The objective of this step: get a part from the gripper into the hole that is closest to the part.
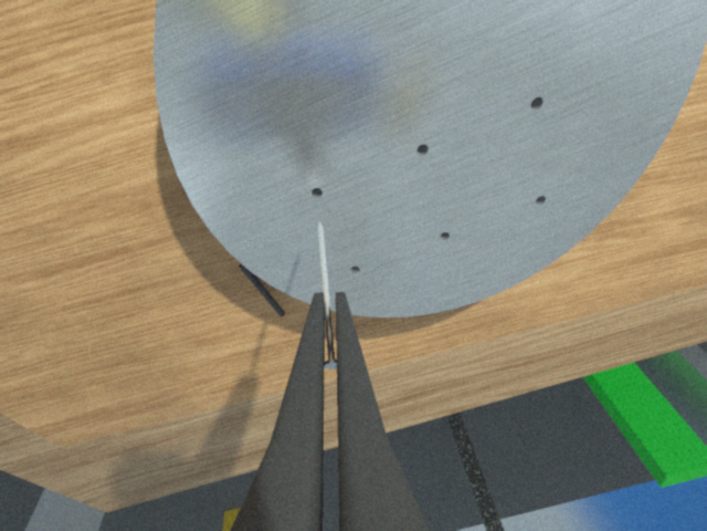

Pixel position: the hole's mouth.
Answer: (316, 193)
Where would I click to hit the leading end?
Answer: (319, 222)
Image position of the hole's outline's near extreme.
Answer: (316, 187)
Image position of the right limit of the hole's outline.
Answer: (322, 192)
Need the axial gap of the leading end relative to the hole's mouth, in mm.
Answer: 16 mm
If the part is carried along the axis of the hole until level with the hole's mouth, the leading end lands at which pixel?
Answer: (317, 203)
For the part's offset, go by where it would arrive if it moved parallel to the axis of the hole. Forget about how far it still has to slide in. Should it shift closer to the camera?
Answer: Yes
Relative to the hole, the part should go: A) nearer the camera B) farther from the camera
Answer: A
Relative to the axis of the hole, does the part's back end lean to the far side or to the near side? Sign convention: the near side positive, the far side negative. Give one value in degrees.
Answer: -11.3
